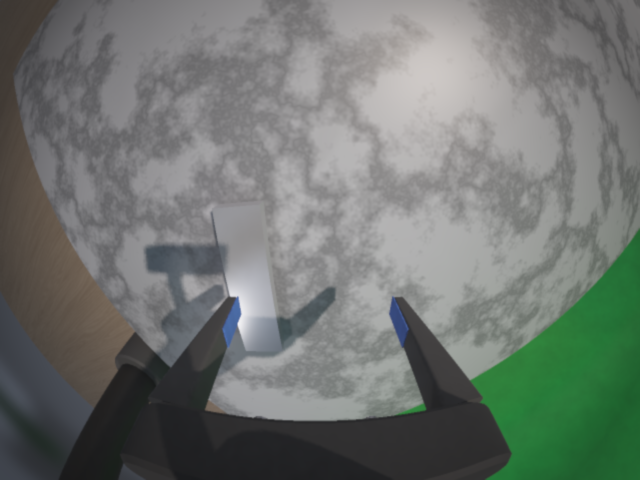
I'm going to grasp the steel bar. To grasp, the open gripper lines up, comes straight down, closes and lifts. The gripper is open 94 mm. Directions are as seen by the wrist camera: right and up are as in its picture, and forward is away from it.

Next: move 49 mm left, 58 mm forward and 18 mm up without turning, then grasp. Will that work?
Yes.

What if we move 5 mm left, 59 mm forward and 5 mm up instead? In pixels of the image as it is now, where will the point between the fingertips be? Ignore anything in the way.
(311, 283)

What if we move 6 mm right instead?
(326, 307)

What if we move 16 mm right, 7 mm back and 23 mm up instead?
(343, 271)

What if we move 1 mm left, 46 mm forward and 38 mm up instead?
(315, 244)
